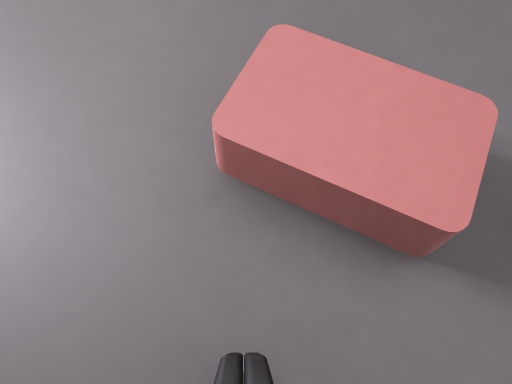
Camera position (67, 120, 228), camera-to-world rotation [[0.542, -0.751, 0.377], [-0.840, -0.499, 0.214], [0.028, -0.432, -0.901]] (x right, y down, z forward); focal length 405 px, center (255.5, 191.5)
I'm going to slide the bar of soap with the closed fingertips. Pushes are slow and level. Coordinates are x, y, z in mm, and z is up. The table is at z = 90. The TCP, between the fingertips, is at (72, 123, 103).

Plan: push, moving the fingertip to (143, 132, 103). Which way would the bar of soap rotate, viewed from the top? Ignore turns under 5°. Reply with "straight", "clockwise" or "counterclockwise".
straight

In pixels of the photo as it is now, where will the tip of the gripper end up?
(333, 166)

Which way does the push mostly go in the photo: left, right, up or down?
up

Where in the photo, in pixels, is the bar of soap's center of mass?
(348, 135)

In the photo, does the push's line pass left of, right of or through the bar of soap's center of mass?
Through it
